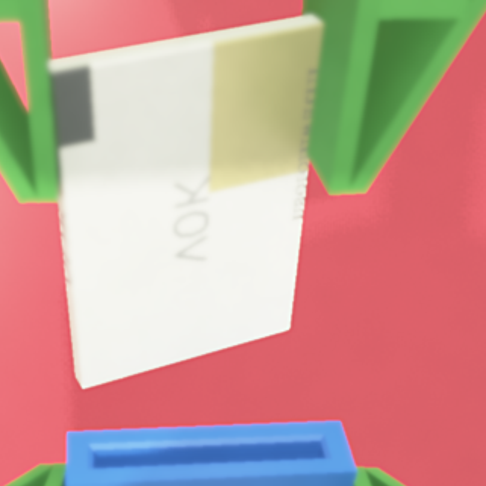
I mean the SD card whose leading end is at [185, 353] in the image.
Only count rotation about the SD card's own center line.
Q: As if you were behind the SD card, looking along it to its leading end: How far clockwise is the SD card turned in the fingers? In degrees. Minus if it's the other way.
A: -19
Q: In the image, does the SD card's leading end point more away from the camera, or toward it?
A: away
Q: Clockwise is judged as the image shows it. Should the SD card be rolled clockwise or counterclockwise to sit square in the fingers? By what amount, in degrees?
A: 19 deg clockwise
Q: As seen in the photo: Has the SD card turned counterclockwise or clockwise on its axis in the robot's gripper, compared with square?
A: counterclockwise
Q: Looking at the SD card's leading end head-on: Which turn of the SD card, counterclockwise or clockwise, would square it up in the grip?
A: counterclockwise
